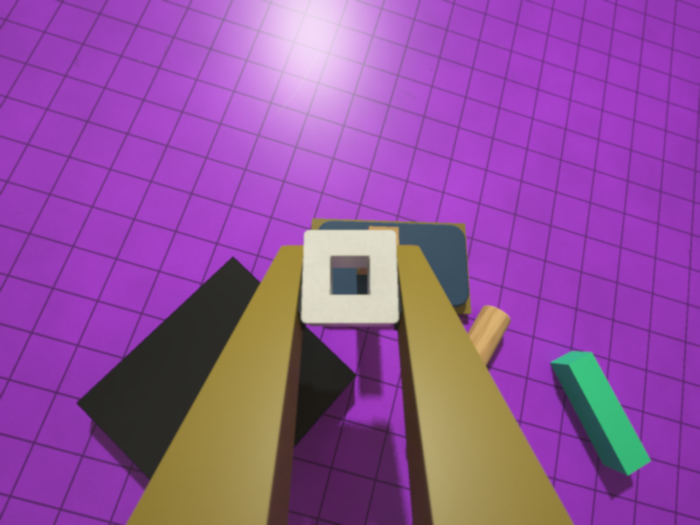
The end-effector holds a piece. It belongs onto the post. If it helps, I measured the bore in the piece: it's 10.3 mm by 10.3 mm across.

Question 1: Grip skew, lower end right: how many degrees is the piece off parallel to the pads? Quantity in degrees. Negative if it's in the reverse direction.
0.0
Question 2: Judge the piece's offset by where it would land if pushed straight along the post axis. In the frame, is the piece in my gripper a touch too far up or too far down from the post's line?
down
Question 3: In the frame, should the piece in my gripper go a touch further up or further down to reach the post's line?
up
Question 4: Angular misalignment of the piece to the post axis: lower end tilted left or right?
right
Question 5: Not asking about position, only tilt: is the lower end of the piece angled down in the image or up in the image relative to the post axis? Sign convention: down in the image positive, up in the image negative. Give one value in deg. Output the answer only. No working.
2.0
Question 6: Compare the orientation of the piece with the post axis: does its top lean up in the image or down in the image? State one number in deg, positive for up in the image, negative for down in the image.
2.0
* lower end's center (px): [349, 284]
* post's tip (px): [384, 241]
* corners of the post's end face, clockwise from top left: [369, 226], [398, 227], [399, 255], [369, 255]
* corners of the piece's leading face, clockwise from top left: [310, 245], [389, 245], [392, 326], [307, 326]
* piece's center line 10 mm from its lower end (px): [349, 278]
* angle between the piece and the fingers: 64.3 deg
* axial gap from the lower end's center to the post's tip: 9.2 mm
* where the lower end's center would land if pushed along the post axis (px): [347, 289]
